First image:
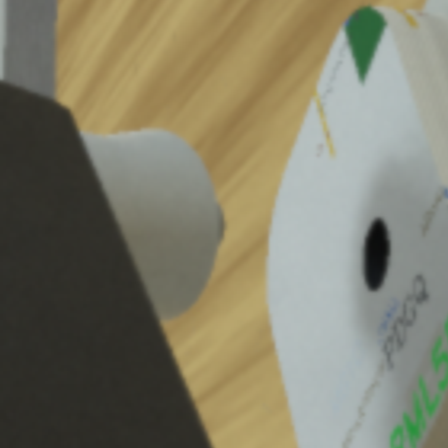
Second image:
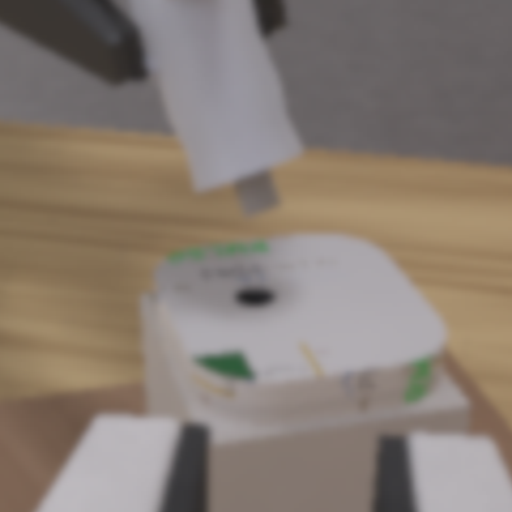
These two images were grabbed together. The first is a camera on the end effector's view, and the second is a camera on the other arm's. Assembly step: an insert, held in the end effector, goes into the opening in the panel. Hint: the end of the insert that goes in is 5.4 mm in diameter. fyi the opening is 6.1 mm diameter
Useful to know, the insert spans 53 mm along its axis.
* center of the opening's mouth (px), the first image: (376, 254)
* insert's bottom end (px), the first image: (203, 224)
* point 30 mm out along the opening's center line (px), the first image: (18, 225)
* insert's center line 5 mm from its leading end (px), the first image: (157, 225)
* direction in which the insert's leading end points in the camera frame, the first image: [0.78, -0.02, 0.62]
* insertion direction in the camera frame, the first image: [0.98, 0.08, 0.21]
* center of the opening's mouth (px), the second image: (255, 297)
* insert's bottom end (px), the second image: (263, 210)
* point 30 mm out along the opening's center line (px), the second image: (254, 90)
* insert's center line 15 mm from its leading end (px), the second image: (225, 102)
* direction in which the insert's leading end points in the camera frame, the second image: [0.33, 0.91, 0.25]
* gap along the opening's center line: 14 mm
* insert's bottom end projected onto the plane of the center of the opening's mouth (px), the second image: (262, 304)
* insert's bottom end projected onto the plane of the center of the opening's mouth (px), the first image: (368, 238)
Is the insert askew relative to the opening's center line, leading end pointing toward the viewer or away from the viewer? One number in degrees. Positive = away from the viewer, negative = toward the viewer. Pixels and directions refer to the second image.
-19
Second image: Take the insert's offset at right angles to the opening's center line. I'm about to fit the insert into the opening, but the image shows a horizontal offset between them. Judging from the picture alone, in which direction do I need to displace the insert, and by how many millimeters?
Left, 1 mm.
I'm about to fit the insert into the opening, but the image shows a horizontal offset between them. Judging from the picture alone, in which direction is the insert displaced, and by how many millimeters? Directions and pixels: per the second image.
Right, 1 mm.
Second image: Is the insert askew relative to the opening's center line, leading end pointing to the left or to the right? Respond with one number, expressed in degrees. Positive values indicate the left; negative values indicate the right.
-20
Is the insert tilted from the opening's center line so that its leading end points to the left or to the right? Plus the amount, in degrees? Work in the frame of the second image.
20° right
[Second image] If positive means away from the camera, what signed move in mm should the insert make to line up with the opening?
+2 mm
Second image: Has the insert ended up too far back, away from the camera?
No
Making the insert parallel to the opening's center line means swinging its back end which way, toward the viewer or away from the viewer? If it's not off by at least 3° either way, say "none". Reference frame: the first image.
away
